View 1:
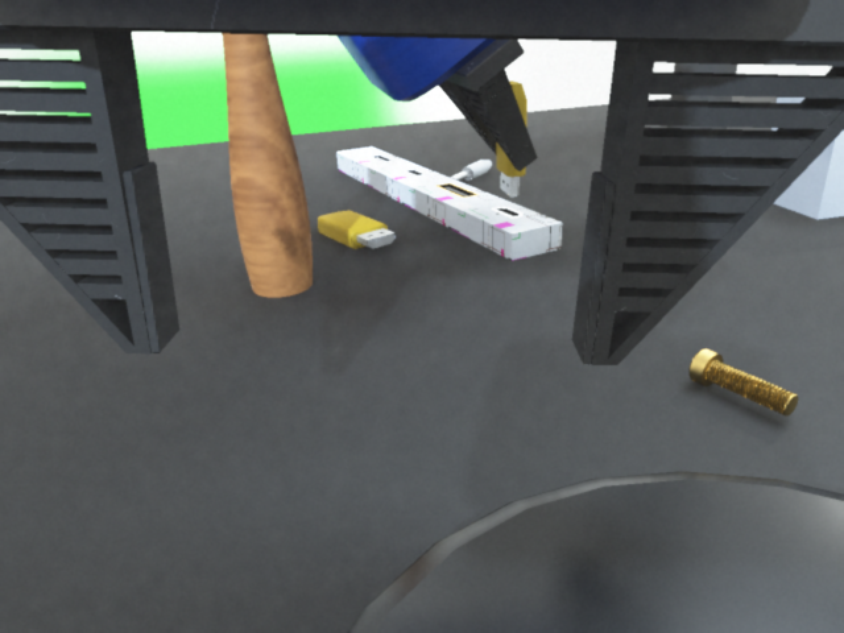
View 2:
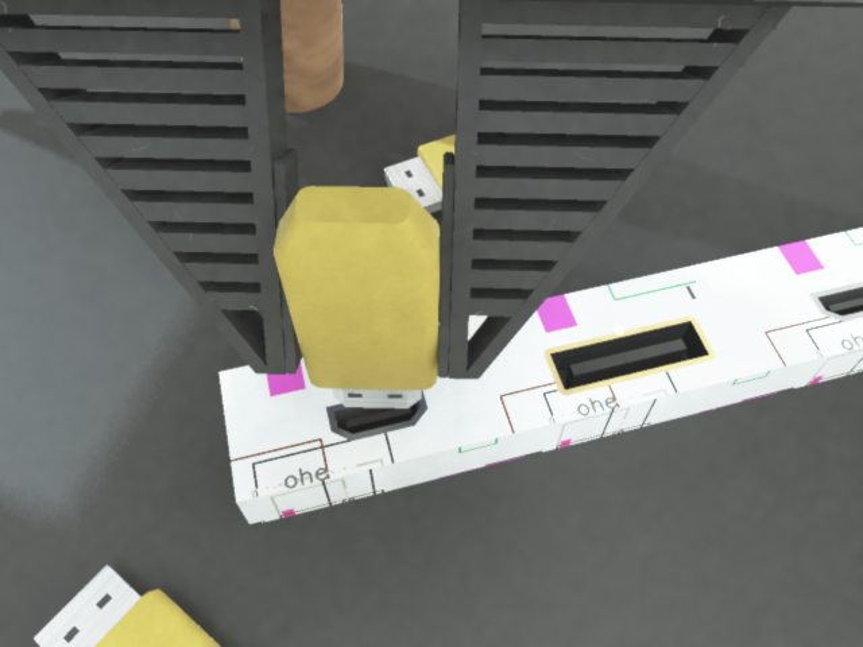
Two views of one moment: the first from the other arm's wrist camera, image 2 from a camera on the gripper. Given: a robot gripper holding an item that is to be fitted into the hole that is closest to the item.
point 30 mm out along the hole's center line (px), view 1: (509, 142)
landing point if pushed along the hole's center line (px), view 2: (380, 419)
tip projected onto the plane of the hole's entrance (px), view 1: (510, 211)
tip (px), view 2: (377, 395)
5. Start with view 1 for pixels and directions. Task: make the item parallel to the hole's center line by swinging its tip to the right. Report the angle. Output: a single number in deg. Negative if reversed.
0
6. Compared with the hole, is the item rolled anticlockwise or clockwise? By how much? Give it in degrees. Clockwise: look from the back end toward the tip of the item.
16° clockwise
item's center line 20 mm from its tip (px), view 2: (368, 327)
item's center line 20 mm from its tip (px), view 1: (511, 145)
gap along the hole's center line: 8.4 mm
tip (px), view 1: (510, 192)
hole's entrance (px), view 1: (508, 212)
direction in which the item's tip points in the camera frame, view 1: [0.05, 0.90, 0.43]
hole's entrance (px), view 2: (378, 414)
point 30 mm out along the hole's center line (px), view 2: (365, 316)
